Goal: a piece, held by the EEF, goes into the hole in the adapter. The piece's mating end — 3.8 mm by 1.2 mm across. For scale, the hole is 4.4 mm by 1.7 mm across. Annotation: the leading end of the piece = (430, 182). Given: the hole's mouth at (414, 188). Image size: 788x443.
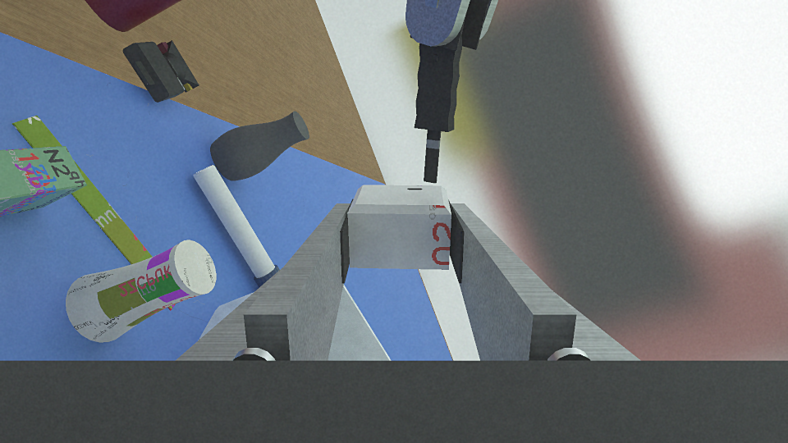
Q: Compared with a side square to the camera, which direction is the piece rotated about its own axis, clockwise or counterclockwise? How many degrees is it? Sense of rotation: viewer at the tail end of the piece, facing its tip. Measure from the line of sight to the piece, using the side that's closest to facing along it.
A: Hard to tell from this view: somewhere between 36 degrees clockwise and 2 degrees clockwise. I'd look again from closer, or from another side.
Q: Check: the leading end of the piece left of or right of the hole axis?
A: right
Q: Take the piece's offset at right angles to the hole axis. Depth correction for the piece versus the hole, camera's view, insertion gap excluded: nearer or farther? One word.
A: farther
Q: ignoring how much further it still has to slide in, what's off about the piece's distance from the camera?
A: it's too close
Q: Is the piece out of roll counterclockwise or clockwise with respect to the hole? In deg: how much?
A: Unclear from this view: probably between 40 degrees clockwise and 6 degrees clockwise. A closer look or another angle would help.
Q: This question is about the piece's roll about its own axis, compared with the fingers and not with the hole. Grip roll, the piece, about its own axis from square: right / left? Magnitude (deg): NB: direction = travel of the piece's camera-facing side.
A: Unclear from this view: probably between 16 degrees left and 18 degrees right. A closer look or another angle would help.
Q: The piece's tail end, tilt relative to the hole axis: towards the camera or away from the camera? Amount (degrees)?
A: 0 degrees
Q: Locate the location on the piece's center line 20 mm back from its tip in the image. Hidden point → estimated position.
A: (435, 108)
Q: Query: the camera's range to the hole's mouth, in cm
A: 12.8 cm
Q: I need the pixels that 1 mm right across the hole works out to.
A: 3.5
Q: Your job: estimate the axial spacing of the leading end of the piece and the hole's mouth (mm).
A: 3
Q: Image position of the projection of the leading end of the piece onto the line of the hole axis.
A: (414, 179)
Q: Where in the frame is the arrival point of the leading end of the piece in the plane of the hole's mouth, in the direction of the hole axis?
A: (429, 191)
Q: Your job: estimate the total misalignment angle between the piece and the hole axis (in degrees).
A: 3
